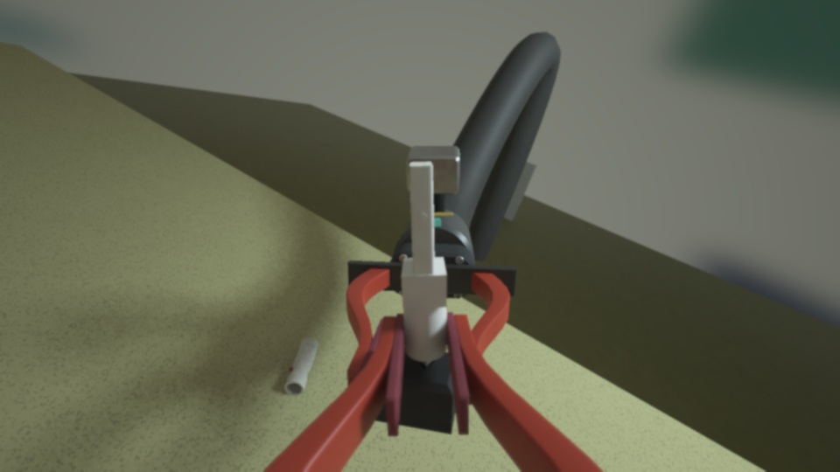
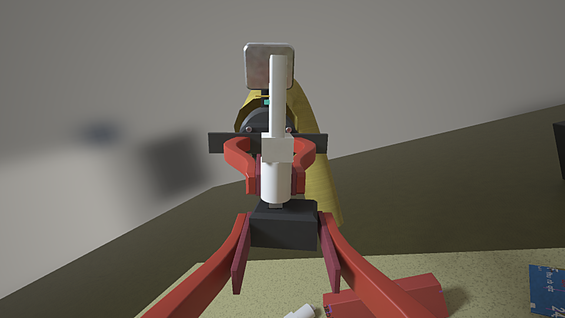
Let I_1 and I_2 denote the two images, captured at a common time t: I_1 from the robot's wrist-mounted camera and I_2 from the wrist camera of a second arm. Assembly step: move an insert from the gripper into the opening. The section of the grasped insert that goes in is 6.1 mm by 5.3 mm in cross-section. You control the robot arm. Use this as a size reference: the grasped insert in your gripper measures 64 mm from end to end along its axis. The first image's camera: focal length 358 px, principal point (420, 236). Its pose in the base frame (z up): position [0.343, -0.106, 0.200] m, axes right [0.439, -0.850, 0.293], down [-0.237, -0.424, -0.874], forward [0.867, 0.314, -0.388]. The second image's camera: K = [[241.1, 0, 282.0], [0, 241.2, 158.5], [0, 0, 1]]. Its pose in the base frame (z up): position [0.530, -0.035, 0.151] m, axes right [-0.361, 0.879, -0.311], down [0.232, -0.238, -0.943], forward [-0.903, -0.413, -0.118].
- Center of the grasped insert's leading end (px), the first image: (426, 360)
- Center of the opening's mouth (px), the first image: (426, 360)
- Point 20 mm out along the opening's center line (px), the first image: (427, 305)
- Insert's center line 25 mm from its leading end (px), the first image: (424, 290)
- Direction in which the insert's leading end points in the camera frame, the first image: [0.03, 0.96, 0.27]
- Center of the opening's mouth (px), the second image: (275, 206)
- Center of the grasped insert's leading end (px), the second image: (275, 206)
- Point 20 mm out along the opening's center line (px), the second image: (274, 165)
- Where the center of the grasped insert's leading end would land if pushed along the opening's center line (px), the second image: (275, 206)
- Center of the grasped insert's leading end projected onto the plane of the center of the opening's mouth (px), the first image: (426, 360)
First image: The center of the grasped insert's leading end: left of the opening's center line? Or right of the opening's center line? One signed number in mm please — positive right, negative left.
0
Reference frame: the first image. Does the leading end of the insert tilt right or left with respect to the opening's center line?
Right
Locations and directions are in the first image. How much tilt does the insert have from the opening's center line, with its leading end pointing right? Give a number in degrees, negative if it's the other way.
2
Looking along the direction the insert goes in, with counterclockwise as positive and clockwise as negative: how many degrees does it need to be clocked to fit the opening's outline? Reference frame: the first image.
-12°
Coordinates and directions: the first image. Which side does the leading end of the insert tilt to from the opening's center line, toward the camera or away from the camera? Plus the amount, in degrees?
0°
